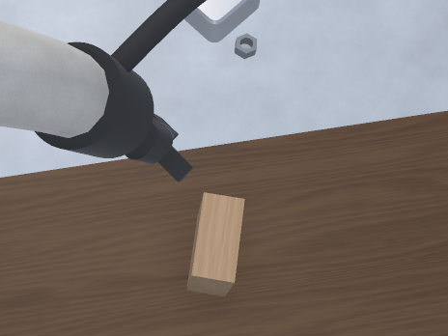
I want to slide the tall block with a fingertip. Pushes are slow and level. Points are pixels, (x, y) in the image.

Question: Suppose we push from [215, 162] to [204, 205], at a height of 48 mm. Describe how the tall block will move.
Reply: It slides, and turns counterclockwise by about 20° (seen from above).
